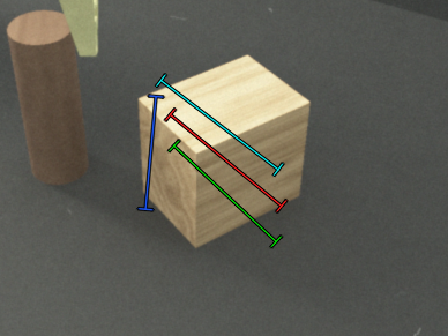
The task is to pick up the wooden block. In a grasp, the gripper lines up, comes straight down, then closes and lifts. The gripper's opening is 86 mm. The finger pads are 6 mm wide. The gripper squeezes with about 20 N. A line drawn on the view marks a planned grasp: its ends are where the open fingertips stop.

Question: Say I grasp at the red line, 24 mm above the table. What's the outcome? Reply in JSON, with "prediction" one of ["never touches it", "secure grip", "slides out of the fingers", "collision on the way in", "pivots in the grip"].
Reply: {"prediction": "secure grip"}
